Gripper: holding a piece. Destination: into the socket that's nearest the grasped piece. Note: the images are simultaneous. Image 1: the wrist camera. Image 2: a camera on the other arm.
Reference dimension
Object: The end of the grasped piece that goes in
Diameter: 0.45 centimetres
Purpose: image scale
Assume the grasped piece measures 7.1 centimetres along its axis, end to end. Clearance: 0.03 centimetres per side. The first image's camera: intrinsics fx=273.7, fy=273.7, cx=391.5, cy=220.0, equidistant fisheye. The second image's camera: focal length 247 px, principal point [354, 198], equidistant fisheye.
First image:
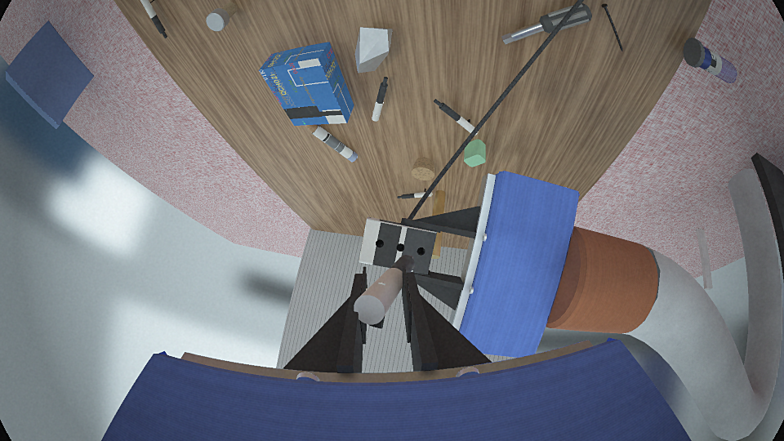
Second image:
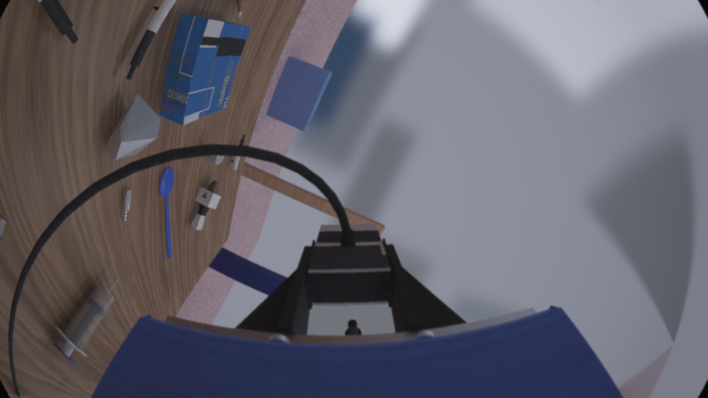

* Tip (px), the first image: [409, 259]
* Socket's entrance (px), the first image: [400, 247]
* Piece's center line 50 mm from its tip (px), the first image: [386, 288]
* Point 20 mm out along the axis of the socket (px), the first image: [402, 254]
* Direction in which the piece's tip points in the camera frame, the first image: [0.22, -0.07, 0.97]
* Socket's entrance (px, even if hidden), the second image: [348, 277]
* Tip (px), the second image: [352, 323]
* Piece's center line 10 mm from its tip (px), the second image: [353, 333]
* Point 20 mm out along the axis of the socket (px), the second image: [349, 311]
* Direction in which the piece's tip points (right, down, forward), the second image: [-0.04, -0.88, -0.48]
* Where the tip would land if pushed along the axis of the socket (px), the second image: [351, 281]
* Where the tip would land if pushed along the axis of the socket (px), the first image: [405, 250]
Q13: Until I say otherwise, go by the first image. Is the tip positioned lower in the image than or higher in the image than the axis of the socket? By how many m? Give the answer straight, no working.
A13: Lower, 0.0017 m
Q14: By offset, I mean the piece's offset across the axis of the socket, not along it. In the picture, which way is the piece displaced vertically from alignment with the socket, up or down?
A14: Down
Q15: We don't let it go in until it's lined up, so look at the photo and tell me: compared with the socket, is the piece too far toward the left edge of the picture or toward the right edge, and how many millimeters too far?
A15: Toward the right edge, 3.1 mm
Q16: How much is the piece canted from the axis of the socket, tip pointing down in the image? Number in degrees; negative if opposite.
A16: 1
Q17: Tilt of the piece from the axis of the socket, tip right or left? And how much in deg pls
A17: Right, 15°
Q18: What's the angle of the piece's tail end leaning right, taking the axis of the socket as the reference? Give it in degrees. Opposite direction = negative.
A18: -15
